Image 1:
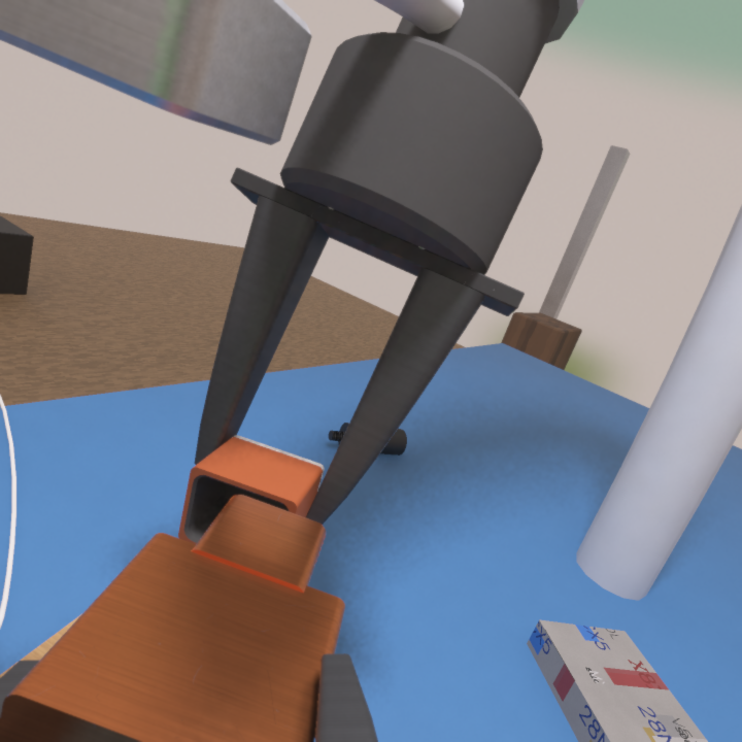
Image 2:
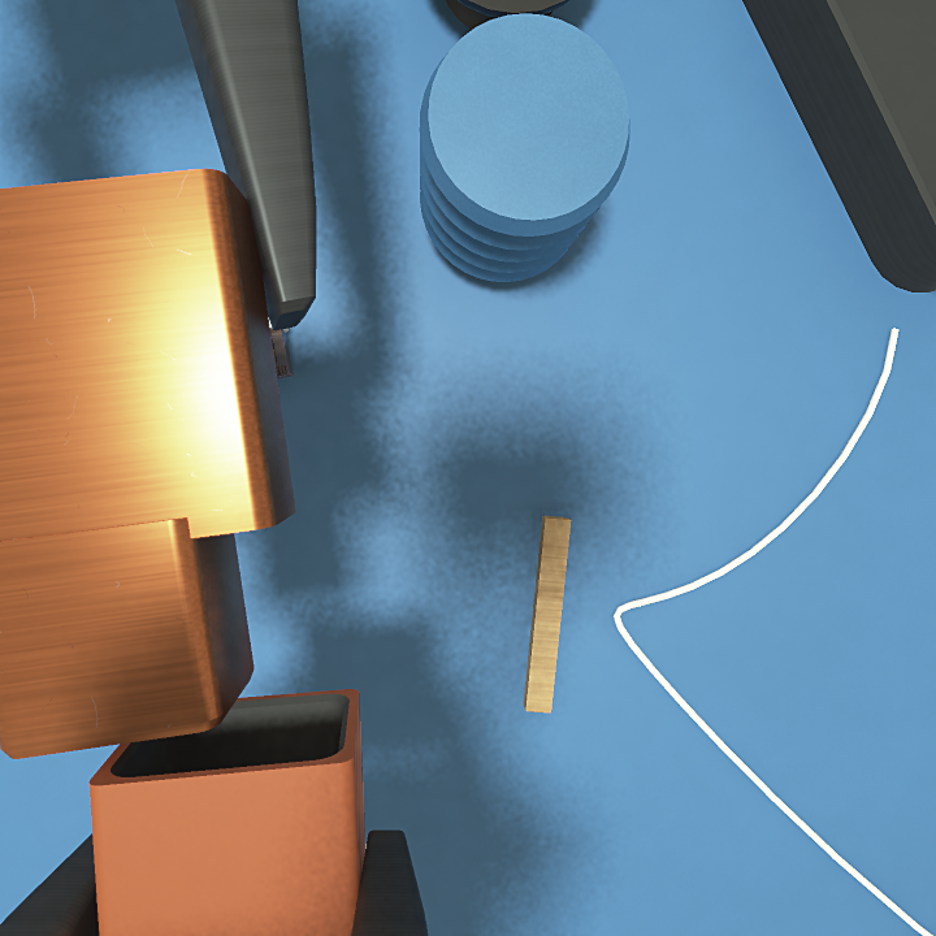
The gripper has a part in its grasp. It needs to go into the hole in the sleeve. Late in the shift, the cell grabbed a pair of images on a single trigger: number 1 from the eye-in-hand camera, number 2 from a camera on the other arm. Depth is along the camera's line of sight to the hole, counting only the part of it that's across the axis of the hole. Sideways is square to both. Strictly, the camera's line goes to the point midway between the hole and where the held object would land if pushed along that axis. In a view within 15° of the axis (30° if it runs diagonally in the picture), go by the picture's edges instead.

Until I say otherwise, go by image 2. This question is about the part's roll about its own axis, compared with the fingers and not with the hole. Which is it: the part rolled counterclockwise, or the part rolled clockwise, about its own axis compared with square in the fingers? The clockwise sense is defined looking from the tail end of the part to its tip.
Clockwise
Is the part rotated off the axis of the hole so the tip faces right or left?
Right
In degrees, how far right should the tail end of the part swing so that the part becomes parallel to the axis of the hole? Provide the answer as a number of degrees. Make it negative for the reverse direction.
5
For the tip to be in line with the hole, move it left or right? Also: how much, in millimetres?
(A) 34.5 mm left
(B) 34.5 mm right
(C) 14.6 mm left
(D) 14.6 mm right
D
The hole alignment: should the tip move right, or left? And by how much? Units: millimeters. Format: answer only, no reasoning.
14.6 mm right
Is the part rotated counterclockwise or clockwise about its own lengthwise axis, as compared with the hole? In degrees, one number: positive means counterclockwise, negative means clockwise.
-4
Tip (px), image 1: (271, 537)
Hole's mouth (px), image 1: (235, 522)
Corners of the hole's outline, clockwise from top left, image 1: (197, 475), (288, 507), (273, 569), (185, 536)
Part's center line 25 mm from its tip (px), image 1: (244, 590)
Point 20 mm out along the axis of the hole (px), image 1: (205, 556)
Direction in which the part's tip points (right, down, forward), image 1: [0.11, -0.25, 0.96]
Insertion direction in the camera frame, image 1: [0.20, -0.22, 0.95]
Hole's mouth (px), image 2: (242, 730)
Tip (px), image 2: (141, 713)
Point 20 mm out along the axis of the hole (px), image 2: (235, 609)
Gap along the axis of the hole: 5.5 mm
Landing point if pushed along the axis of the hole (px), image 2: (143, 747)
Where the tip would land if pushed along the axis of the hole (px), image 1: (278, 528)
